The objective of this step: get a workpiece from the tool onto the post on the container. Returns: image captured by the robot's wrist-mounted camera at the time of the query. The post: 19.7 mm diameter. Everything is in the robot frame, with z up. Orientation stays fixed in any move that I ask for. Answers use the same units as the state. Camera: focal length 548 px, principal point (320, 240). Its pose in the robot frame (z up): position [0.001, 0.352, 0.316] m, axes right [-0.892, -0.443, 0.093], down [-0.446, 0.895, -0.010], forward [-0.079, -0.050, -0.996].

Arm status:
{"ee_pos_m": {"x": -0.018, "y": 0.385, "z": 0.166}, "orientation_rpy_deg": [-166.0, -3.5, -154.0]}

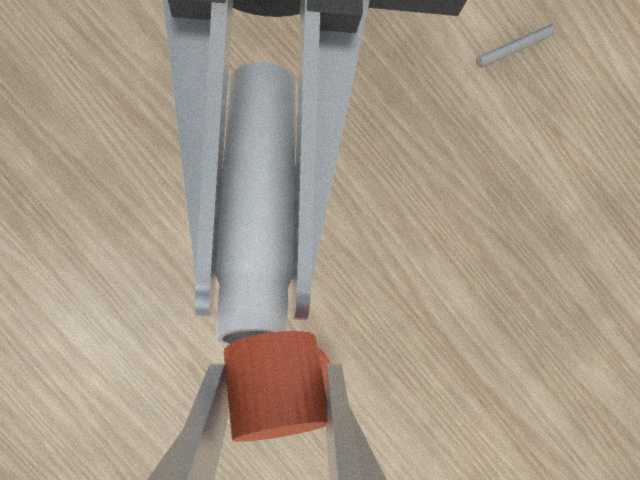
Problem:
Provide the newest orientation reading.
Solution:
[-166.0, -3.5, -154.0]

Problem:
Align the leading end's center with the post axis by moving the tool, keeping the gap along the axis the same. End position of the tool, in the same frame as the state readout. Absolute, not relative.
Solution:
{"x": -0.014, "y": 0.388, "z": 0.163}
